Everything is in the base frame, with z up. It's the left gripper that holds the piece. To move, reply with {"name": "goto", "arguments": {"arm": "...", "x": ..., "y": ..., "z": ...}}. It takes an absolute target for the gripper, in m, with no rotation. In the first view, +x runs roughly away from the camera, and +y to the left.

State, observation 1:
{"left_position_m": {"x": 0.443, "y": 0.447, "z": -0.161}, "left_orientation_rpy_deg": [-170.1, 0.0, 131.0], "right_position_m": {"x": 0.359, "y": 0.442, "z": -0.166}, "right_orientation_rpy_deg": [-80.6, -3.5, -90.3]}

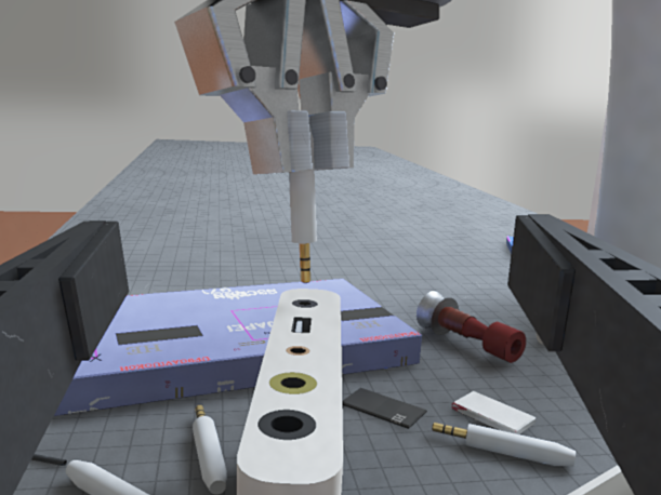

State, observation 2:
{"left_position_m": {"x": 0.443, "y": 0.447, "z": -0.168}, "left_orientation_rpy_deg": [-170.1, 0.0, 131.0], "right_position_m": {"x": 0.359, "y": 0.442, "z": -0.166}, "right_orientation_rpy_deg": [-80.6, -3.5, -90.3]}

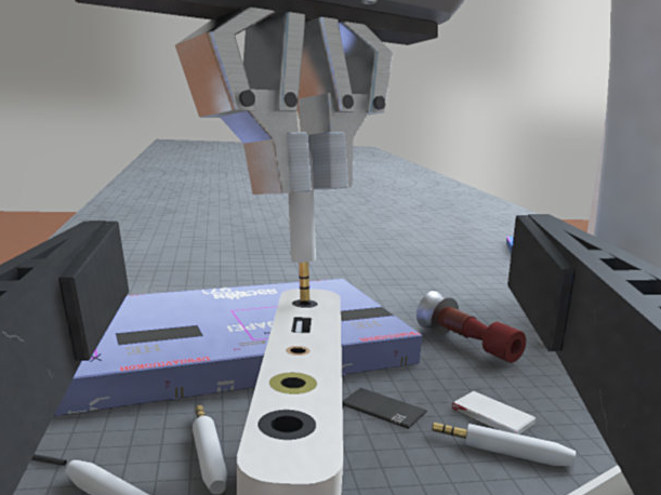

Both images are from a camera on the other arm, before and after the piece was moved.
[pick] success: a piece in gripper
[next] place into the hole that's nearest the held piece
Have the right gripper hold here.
{"name": "goto", "arguments": {"arm": "right", "x": 0.359, "y": 0.442, "z": -0.166}}
